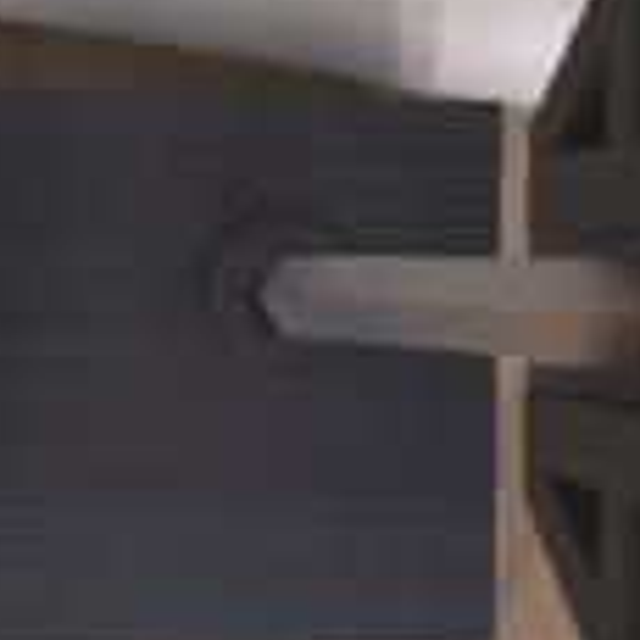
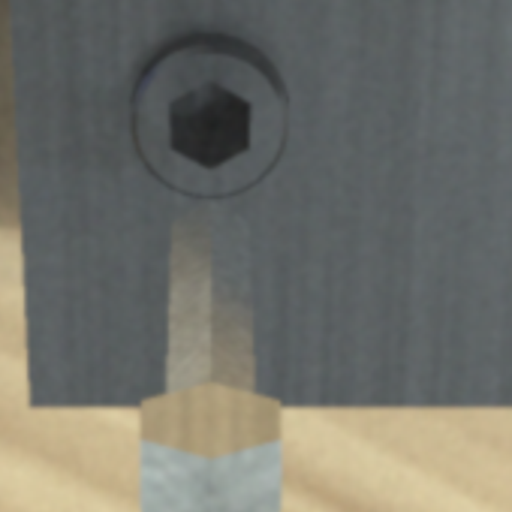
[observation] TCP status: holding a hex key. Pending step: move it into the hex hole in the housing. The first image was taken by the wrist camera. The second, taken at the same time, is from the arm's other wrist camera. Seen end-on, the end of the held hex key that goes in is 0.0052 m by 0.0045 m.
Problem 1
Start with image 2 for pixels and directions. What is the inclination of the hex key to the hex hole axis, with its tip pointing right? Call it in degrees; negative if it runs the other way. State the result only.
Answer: 0.0

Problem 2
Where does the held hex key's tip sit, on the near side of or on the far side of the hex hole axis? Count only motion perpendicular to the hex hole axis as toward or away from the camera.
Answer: far side

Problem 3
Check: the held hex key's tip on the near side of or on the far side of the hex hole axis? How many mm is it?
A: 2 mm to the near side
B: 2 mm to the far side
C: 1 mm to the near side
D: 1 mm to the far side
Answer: B

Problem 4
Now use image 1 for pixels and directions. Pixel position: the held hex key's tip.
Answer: [302, 295]

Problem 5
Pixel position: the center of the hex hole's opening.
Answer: [289, 292]

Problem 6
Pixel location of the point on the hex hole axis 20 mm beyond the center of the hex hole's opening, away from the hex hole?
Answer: [380, 297]

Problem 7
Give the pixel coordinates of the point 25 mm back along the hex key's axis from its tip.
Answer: [427, 301]

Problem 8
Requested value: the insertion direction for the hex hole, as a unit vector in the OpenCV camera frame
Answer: [-0.31, -0.01, 0.95]

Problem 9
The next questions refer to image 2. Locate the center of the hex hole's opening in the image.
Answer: [210, 125]

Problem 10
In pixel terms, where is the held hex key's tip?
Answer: [210, 240]

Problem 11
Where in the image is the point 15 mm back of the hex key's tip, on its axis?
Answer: [210, 356]

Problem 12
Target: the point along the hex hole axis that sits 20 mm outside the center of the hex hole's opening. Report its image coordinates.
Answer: [209, 262]

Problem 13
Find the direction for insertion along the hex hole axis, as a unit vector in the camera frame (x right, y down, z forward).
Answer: [0.00, -0.61, 0.79]

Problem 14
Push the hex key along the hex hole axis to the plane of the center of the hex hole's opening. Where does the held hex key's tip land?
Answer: [210, 162]

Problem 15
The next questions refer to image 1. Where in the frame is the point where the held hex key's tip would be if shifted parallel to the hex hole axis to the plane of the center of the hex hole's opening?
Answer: [252, 292]
